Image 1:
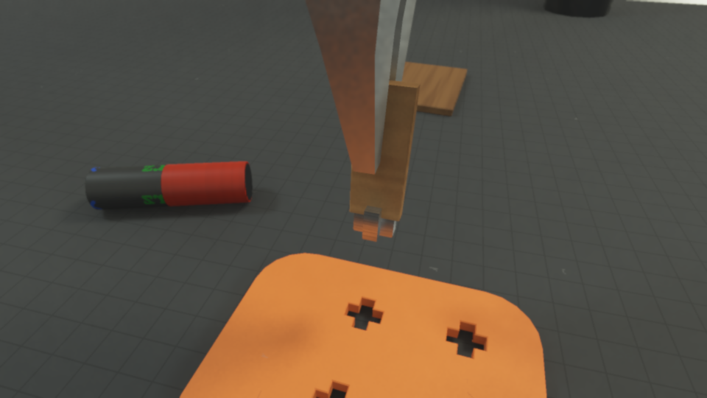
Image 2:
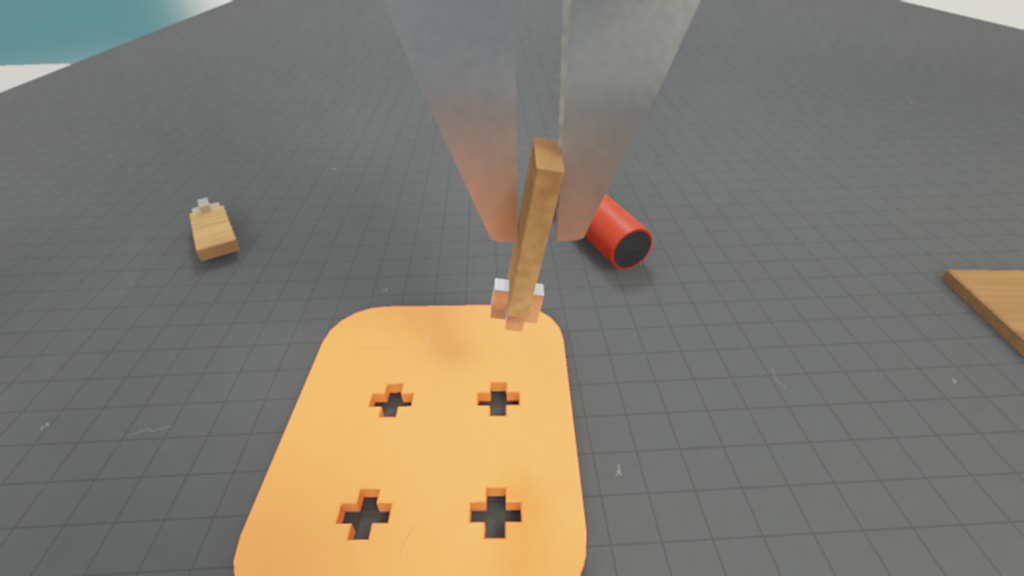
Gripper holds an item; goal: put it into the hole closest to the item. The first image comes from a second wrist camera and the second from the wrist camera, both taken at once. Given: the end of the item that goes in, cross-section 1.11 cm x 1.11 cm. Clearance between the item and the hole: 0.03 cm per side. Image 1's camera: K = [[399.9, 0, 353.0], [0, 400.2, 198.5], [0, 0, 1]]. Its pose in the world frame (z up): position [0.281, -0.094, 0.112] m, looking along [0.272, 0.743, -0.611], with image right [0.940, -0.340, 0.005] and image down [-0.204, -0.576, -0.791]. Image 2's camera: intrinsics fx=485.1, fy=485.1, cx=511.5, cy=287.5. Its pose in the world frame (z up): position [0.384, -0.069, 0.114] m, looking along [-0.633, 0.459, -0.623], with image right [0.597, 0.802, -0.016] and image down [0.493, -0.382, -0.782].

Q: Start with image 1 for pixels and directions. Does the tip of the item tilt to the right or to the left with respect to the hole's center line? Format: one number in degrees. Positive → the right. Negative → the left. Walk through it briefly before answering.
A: Tip at (374, 230)
20 mm back along its center line: (380, 163)
If it were straight, that would be at (377, 170)
The difference has a component of 3.0 px to the right
At about 3.99 px/mm, that's 3.0 / 3.99 = 0.8 mm
Its top leans asin(0.8 / 20) = 2° that way, so its tip points to the left
Final answer: -2

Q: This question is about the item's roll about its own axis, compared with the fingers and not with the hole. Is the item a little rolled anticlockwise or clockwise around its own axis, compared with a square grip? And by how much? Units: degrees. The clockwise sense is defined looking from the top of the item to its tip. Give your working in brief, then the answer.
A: Across its tip, its midline runs from (356, 226) to (392, 234)
Square in the fingers, that would run from (356, 226) to (392, 234)
So it's rolled about 0°
Final answer: 0 deg

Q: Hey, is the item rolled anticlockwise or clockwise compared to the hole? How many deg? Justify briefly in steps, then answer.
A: Across its tip, its midline runs from (356, 226) to (392, 234)
Matched to the hole, that would run from (356, 226) to (392, 234)
So it's rolled about 0°
Final answer: 0 deg

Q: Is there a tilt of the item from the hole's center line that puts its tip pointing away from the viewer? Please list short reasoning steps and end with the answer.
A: If it were straight, the item would be seen about 48° from end-on
It's seen about 58° from end-on
Its top leans 58 - 48 = 10° away from the viewer, so its tip points toward the viewer
Final answer: No

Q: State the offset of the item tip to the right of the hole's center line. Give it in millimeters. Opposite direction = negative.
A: 2.1

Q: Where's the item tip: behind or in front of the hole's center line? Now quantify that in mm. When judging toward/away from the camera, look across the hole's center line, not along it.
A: 4.3 mm behind

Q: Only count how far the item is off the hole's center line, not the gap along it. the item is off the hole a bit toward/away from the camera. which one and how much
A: away, 4.3 mm
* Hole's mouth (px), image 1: (363, 312)
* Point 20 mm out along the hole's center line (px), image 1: (365, 269)
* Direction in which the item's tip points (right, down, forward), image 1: [-0.05, 0.88, 0.47]
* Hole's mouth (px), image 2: (498, 398)
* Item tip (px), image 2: (513, 315)
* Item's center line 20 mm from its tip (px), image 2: (528, 245)
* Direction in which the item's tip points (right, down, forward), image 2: [-0.16, 0.77, 0.61]
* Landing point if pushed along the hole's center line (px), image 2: (514, 400)
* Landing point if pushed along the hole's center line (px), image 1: (370, 302)
